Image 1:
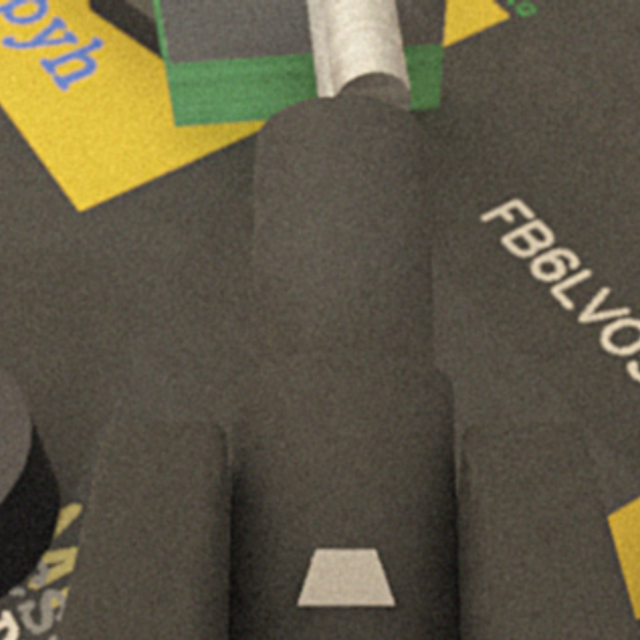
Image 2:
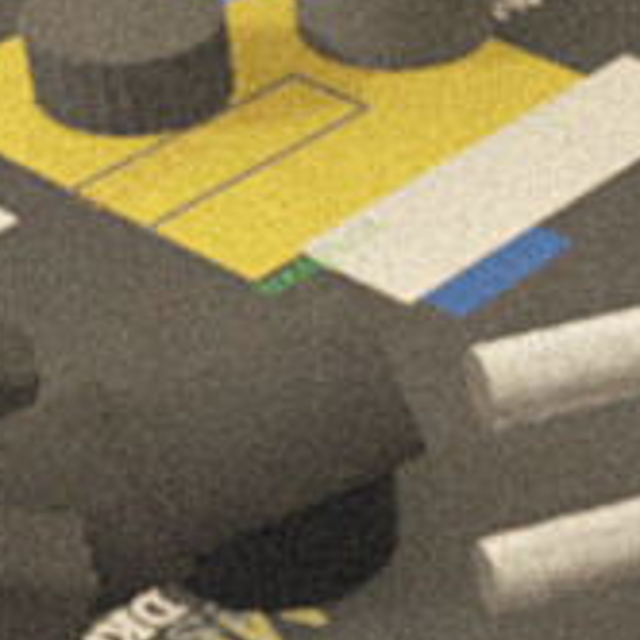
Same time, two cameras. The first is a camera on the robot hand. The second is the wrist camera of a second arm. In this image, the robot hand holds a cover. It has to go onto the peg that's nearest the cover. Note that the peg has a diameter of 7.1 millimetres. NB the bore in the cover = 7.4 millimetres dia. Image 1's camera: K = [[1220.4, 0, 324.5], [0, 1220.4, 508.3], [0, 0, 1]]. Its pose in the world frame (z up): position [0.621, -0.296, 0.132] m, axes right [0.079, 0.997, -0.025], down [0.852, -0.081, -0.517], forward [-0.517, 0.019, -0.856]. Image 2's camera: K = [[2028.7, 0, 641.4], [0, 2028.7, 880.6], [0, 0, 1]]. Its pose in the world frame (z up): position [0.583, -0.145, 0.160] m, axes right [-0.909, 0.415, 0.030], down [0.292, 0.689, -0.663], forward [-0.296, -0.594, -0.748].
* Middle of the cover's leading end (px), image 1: [342, 144]
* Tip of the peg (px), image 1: [372, 103]
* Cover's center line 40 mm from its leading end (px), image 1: [344, 588]
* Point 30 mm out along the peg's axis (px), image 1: [410, 359]
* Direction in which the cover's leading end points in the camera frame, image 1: [0.00, -0.97, 0.26]
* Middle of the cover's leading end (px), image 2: [392, 369]
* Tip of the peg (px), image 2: [480, 389]
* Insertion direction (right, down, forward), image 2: [0.91, -0.29, 0.30]
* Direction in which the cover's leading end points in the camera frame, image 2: [0.91, -0.41, 0.03]
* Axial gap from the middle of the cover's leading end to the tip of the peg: 6.8 mm
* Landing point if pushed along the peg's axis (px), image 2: [465, 353]
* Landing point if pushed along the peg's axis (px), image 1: [335, 92]
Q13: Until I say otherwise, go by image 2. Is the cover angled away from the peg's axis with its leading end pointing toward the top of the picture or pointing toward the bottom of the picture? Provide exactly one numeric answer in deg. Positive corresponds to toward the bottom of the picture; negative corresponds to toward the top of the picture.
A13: -10.0
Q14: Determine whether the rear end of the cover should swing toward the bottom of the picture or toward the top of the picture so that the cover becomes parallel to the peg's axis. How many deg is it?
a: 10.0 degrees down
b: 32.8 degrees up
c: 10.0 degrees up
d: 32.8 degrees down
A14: c
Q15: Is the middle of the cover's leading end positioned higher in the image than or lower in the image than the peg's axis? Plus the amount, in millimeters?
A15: Higher, 3.3 mm
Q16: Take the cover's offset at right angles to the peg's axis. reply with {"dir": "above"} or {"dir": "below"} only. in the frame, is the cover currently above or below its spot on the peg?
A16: {"dir": "above"}
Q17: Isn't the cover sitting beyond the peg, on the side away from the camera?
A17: Yes
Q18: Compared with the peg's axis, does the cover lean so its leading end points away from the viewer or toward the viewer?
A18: Toward
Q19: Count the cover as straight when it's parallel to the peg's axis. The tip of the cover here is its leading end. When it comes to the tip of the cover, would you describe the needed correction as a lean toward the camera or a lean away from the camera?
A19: Away
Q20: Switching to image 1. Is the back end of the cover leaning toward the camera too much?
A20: No
